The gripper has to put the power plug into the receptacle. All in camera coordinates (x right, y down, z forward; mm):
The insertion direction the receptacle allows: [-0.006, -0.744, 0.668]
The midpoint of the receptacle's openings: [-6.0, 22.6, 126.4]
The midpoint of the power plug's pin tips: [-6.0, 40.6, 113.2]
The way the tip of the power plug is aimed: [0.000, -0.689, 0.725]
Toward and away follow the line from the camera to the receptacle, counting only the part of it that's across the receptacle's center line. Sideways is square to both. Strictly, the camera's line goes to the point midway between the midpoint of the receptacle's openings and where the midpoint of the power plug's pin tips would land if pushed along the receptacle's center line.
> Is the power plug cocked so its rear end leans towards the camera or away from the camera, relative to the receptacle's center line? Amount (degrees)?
towards, 4°
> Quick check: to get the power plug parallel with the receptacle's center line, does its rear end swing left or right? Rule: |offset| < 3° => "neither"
neither
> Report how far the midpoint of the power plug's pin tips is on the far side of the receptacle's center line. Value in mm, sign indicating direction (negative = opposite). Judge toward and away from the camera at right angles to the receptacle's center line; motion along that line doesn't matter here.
2
